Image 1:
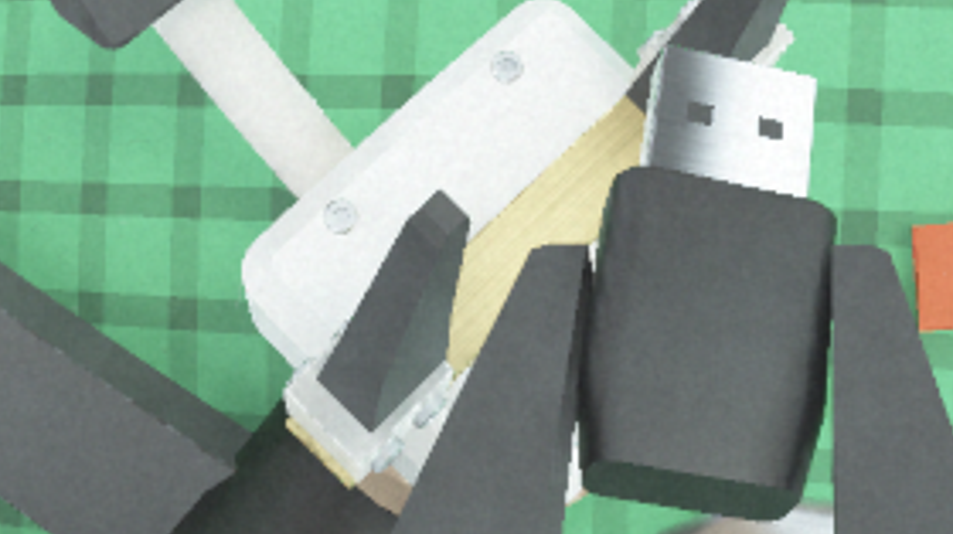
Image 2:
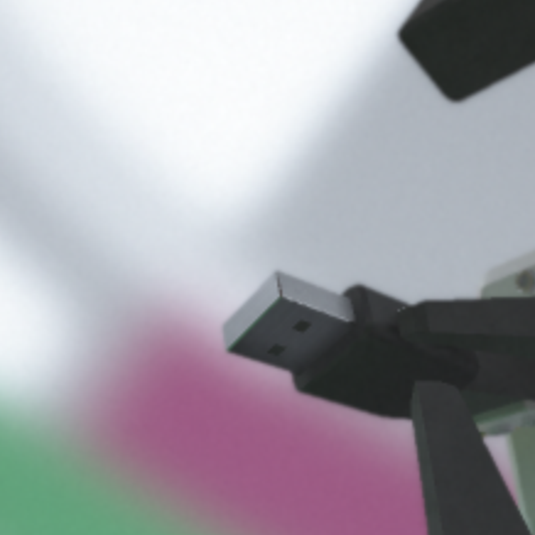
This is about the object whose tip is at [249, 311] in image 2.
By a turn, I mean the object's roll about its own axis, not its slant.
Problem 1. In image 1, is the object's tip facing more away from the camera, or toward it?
Away

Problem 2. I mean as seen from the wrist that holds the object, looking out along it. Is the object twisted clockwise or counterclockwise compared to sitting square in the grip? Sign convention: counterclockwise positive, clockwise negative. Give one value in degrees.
-17

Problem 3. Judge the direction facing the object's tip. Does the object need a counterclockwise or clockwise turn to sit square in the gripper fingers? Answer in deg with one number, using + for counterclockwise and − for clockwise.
-17

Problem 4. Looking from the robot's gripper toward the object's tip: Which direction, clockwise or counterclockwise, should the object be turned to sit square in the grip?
Counterclockwise

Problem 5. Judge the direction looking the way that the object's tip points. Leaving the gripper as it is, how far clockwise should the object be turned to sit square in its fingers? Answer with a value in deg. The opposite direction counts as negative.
-17
